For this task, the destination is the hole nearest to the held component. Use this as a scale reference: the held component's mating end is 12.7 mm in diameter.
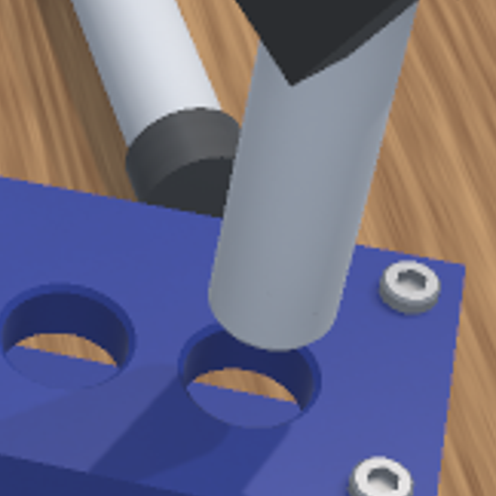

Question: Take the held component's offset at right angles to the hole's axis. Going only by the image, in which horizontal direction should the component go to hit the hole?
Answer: Leftward
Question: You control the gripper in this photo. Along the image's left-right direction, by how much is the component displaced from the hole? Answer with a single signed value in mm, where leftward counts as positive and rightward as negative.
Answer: -0.7 mm
